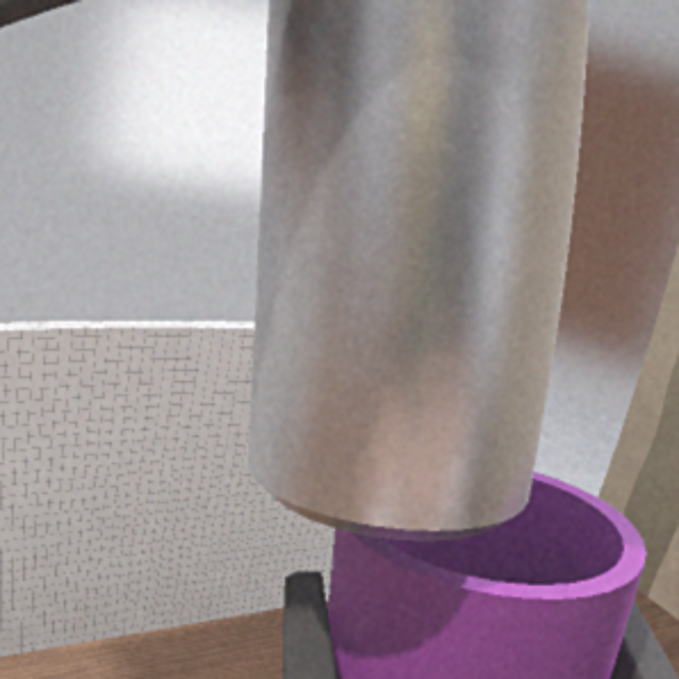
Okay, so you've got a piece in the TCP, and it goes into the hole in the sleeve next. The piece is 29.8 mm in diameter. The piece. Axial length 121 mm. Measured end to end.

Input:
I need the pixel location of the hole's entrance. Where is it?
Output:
[493, 516]
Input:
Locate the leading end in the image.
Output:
[387, 488]
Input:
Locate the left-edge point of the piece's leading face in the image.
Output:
[270, 471]
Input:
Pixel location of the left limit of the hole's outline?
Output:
[360, 495]
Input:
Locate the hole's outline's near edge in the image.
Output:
[492, 580]
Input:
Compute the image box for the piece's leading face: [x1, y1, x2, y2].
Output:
[266, 448, 506, 540]
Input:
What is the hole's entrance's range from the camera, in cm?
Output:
9.8 cm
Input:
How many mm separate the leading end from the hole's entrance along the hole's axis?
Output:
4.9 mm
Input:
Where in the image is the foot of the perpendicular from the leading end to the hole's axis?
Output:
[500, 478]
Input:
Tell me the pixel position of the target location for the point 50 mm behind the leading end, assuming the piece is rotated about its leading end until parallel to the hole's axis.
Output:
[423, 1]
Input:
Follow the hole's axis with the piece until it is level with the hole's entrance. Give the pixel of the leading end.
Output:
[382, 530]
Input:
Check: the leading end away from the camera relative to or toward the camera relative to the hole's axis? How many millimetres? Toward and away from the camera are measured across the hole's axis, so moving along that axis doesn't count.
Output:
toward, 8.3 mm
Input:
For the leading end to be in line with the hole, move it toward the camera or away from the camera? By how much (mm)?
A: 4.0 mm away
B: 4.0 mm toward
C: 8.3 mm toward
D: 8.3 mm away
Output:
D
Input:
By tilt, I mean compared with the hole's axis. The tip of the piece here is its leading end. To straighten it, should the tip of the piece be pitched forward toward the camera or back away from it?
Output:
The tip should be pitched back away from the camera.
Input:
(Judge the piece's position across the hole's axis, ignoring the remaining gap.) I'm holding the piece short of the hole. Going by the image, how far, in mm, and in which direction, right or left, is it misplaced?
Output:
12.2 mm, left
